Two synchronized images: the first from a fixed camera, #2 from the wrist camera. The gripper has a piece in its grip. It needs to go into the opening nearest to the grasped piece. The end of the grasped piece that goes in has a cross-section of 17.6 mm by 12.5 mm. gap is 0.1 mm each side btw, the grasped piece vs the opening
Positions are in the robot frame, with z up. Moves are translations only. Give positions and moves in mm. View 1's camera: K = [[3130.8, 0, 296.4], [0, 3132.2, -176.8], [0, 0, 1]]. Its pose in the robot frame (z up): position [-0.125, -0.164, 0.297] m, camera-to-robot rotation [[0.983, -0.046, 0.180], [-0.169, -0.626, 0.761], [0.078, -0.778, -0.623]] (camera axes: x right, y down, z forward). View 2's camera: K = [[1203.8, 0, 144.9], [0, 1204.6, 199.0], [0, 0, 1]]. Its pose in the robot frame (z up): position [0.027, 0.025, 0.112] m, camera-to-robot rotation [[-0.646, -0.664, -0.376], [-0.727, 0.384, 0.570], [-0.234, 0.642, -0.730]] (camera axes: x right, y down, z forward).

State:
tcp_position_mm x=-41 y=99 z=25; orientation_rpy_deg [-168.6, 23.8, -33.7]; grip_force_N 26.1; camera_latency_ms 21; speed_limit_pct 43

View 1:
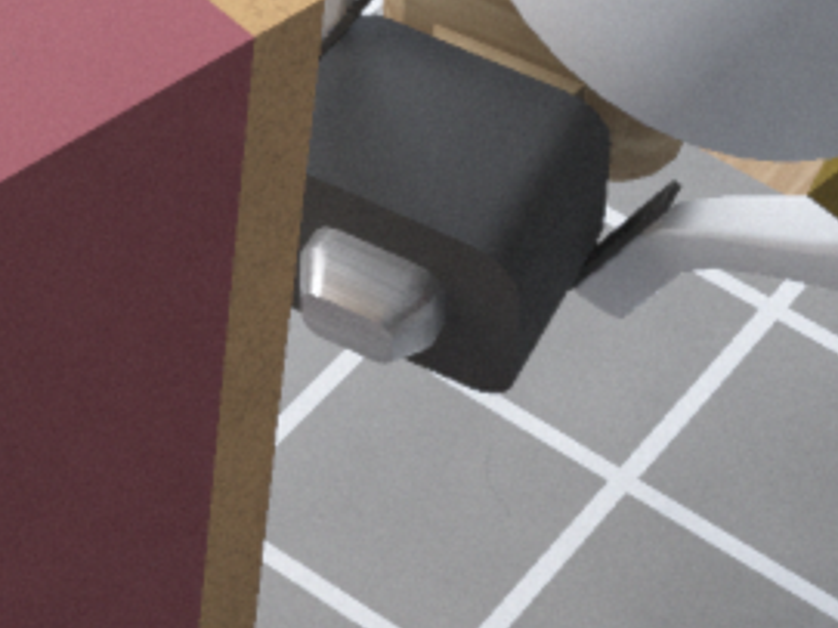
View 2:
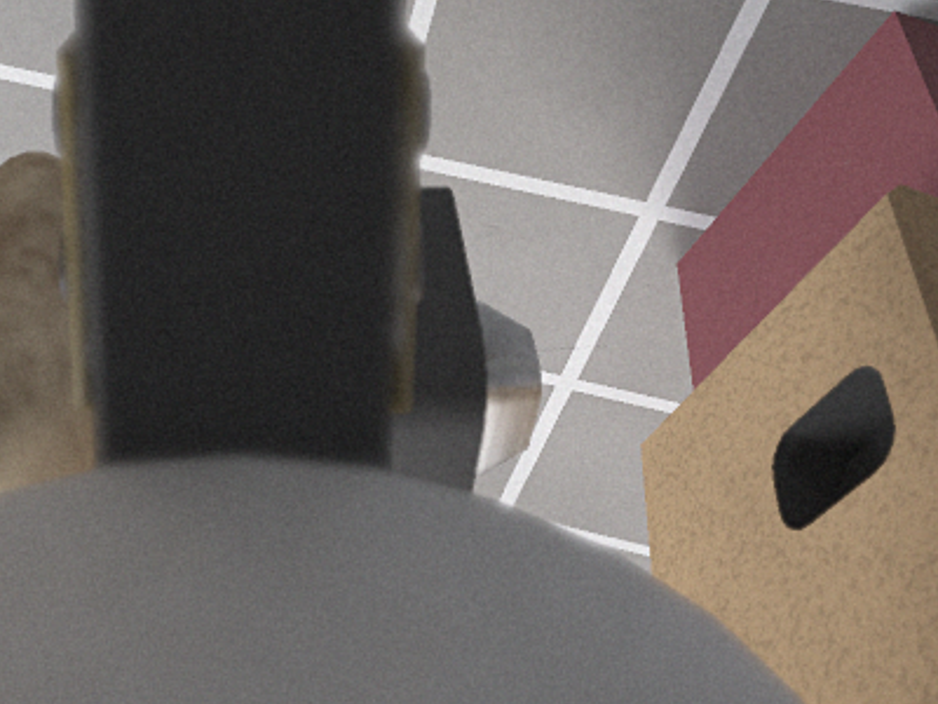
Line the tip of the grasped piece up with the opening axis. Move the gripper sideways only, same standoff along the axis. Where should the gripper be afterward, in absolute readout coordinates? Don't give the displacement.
x=-39 y=96 z=21
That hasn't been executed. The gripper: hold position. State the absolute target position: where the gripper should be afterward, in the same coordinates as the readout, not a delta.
x=-41 y=99 z=25
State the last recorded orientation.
[-168.6, 23.8, -33.7]
